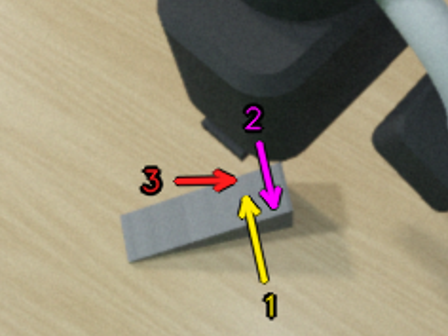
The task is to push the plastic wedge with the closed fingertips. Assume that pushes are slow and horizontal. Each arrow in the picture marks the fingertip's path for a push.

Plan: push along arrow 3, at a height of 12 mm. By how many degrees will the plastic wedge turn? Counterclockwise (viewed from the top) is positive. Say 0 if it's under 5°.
0
